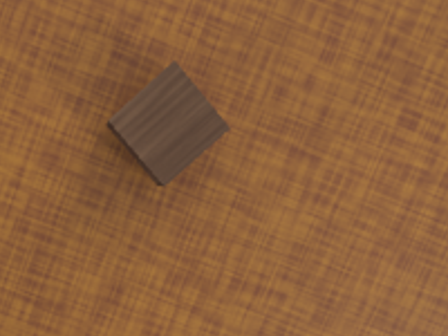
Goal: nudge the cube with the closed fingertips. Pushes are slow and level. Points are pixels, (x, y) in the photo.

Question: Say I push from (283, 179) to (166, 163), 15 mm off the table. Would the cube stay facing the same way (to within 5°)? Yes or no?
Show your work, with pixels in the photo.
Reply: In the photo, it goes mostly left.
The center of mass is at (165, 126).
The push's line passes below the center of mass.
Pushing left, below the center of mass, turns it clockwise.
Answer: No
